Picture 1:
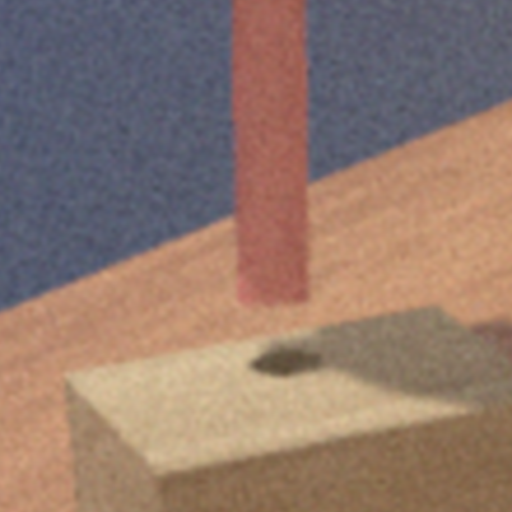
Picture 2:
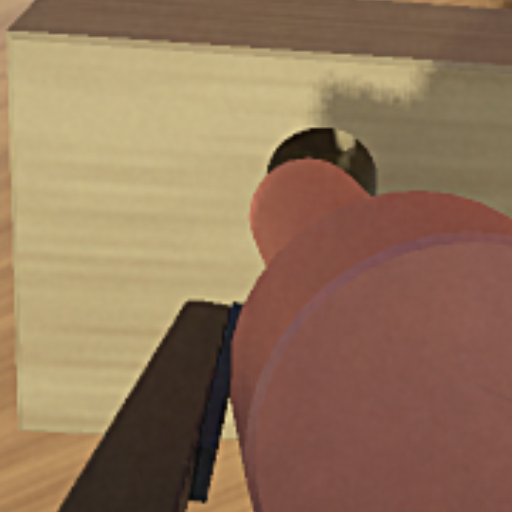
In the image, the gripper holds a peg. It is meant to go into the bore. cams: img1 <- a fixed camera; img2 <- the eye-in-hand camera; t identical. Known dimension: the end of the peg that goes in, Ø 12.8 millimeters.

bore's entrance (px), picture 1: (285, 362)
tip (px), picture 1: (273, 302)
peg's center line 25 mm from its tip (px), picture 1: (271, 160)
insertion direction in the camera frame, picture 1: [0.04, 0.93, 0.36]
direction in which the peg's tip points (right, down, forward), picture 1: [0.01, 0.99, 0.12]
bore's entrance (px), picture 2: (322, 180)
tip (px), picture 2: (307, 215)
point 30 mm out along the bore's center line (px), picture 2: (316, 287)
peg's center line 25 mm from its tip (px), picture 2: (337, 260)
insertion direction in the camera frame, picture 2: [-0.08, -0.37, 0.93]
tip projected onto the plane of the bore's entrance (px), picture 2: (310, 178)
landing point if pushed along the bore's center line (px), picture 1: (277, 364)
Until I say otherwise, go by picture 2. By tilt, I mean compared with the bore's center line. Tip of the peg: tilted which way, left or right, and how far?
7° to the left
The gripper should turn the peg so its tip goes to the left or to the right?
So the tip goes to the right.
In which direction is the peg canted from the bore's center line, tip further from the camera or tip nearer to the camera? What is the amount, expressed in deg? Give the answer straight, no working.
13 deg further
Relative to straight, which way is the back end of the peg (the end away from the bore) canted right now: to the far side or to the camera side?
Camera side
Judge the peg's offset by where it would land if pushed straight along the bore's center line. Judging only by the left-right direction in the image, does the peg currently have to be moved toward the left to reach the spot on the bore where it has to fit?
No
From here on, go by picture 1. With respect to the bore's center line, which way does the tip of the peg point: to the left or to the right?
left
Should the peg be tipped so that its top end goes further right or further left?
left
